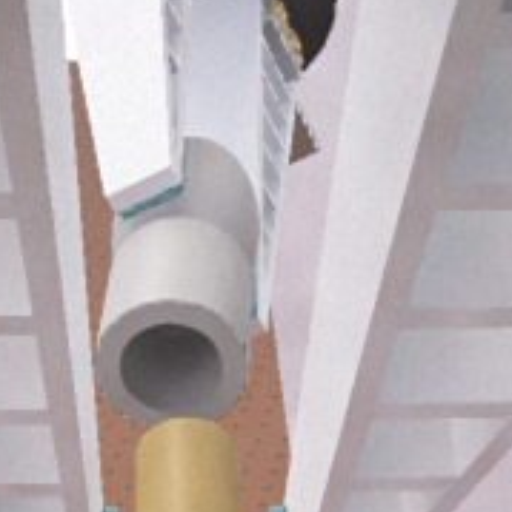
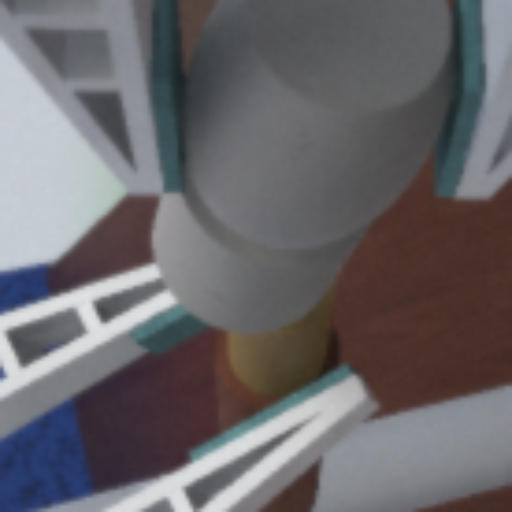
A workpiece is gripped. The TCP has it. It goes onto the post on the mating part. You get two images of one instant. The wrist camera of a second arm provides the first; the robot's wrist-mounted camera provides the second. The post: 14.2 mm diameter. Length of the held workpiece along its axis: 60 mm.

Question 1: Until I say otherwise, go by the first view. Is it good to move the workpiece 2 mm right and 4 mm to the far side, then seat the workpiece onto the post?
Not yet. Tilt the workpiece's tail end 4.3 deg left and 7.9 deg to the near side, pivoting on its leading end. Then make that move, and push it straight on.
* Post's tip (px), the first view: (186, 455)
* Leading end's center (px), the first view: (171, 369)
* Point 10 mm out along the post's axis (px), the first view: (184, 406)
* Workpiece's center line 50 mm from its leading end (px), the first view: (188, 211)
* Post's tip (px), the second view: (280, 279)
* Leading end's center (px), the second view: (245, 243)
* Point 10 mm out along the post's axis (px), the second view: (281, 253)
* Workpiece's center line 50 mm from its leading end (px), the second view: (328, 66)
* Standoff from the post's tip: 14 mm
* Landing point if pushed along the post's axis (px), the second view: (246, 280)
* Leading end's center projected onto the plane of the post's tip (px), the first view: (173, 434)
